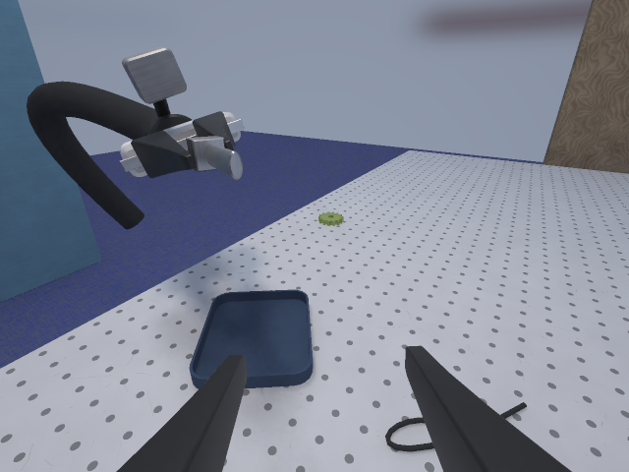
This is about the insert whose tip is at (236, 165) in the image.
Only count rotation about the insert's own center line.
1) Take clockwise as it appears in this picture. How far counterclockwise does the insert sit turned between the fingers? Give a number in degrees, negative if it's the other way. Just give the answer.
-15
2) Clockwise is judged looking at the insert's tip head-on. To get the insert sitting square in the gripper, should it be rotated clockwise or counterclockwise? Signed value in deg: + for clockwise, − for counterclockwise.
-15
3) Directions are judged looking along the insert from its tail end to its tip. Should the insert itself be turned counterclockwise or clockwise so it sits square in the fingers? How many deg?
clockwise, 15°
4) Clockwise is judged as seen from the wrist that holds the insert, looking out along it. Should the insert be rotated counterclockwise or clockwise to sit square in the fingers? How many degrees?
clockwise, 15°
